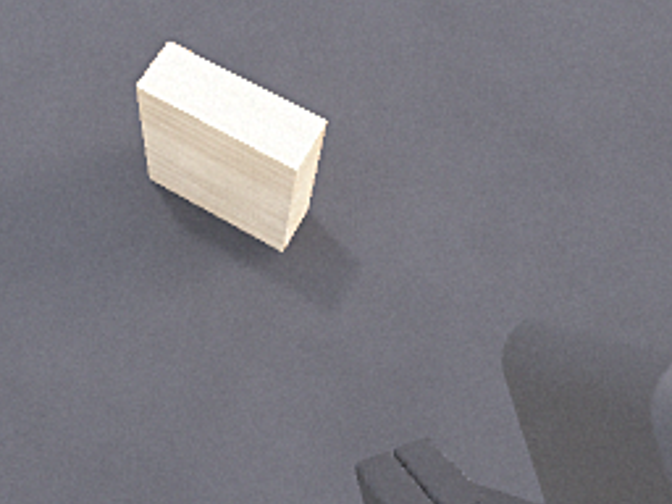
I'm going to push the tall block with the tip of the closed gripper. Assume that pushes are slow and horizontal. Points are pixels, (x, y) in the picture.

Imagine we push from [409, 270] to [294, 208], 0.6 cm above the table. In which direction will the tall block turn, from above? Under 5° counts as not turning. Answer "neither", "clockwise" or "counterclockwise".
neither
